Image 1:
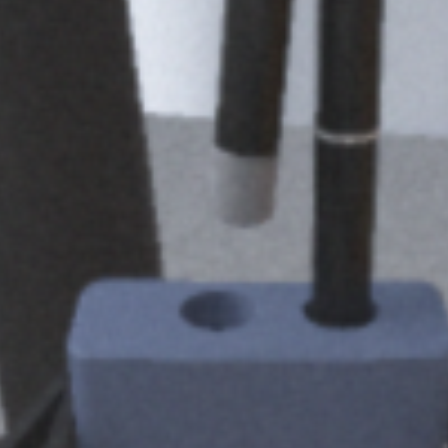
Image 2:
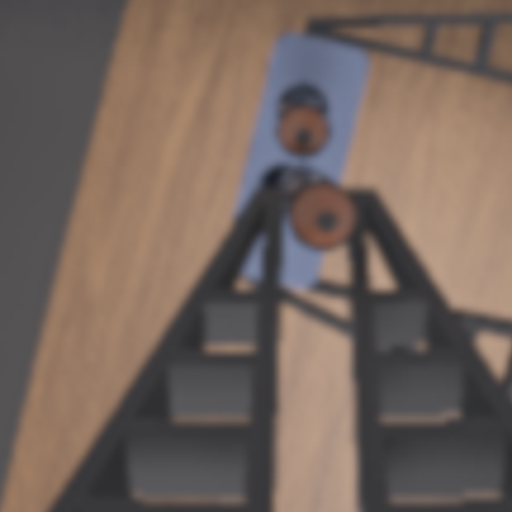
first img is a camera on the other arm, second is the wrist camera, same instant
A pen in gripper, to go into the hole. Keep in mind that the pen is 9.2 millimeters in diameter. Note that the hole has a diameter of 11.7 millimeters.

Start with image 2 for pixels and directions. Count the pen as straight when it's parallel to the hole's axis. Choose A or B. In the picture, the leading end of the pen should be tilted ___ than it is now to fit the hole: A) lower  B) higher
B
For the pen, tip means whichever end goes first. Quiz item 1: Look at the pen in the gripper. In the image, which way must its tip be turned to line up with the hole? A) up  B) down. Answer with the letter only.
A
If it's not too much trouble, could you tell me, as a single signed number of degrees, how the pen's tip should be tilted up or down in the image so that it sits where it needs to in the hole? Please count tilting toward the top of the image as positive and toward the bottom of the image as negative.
+4.5°
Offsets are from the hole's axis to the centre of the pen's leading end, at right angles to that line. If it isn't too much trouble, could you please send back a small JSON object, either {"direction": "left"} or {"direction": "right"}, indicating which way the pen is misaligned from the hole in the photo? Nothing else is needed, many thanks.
{"direction": "right"}
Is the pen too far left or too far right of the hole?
right
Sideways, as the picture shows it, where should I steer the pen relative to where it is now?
Further left
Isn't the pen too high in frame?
Yes
